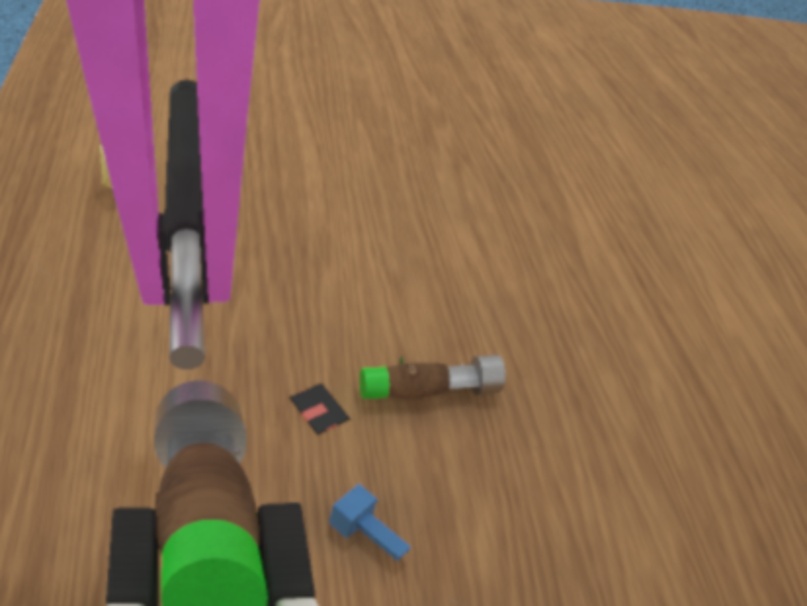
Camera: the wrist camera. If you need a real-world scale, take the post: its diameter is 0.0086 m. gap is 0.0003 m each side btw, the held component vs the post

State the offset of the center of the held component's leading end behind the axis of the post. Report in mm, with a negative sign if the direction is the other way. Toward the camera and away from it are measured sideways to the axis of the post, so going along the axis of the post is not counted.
1.0
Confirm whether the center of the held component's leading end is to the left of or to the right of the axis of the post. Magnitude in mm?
right, 2.4 mm
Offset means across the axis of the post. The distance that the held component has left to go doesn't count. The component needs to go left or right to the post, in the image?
Left
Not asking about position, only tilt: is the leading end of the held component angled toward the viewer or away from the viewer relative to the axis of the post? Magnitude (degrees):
away, 28°
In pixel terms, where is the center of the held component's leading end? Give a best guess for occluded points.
[198, 420]
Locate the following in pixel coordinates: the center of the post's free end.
[187, 357]
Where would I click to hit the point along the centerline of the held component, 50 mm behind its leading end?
[208, 532]
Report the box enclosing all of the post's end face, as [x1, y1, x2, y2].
[169, 345, 204, 369]
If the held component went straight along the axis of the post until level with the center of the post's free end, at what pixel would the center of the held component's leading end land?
[197, 360]
